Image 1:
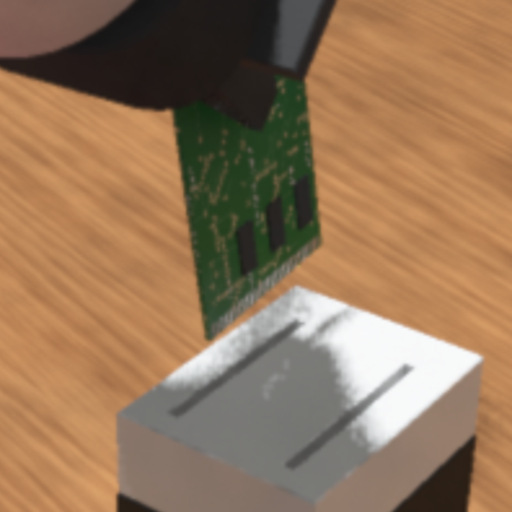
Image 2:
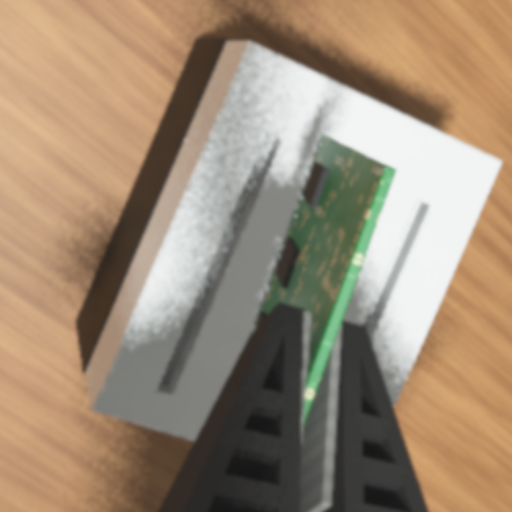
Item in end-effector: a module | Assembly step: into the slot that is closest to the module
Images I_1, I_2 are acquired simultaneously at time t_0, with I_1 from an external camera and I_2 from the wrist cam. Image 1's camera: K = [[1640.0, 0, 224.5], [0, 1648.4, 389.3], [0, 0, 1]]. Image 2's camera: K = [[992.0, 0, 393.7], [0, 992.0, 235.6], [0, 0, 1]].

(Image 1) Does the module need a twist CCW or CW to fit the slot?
It needs a 4° twist CW.

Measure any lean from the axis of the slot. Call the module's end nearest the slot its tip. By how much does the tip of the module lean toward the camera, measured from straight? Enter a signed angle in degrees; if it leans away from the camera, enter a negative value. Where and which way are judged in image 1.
3°

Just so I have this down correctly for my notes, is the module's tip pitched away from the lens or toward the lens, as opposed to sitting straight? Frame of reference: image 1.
Toward

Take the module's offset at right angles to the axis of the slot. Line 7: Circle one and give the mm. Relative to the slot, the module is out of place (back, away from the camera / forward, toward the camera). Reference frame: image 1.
Back, away from the camera, 1.0 mm

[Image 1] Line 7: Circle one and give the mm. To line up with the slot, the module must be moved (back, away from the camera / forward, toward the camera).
Forward, toward the camera, 1.0 mm

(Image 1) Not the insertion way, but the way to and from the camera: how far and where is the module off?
1.0 mm too far from the camera

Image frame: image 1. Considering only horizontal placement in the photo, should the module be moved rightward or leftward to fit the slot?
It should be moved leftward.

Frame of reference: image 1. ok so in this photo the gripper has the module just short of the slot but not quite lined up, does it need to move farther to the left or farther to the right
farther to the left

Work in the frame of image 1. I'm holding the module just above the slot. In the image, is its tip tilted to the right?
Yes

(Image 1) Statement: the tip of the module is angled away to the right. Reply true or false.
true
